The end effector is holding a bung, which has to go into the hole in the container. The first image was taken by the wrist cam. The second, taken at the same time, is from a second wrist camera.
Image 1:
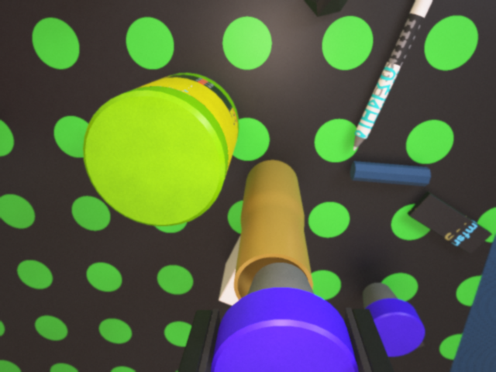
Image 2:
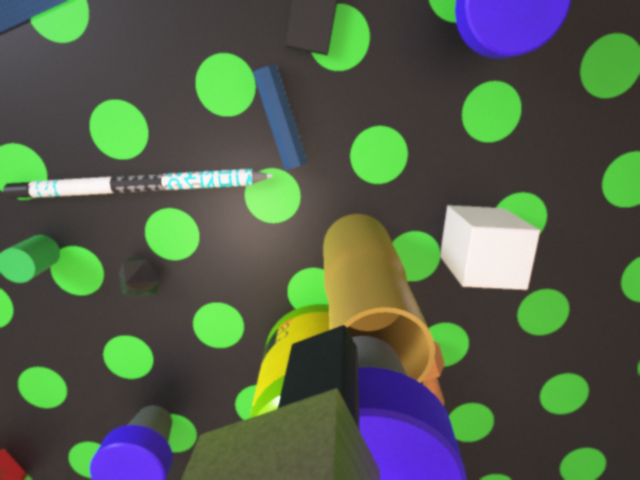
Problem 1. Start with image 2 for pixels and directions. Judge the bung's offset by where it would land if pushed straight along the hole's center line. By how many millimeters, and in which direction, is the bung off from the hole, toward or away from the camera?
1.5 mm toward the camera
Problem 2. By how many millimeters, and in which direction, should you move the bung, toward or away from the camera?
1.5 mm away from the camera
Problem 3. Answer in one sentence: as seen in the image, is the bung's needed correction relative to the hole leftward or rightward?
Its needed correction is rightward.
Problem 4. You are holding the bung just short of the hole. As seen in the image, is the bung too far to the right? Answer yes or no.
No
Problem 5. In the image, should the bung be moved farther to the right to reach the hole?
Yes
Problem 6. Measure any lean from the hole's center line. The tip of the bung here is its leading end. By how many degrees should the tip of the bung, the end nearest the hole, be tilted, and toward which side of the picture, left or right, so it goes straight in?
4° to the left
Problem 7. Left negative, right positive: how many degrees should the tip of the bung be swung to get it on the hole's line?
-4°
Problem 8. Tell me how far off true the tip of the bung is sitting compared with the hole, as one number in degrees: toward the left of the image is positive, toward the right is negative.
-4°
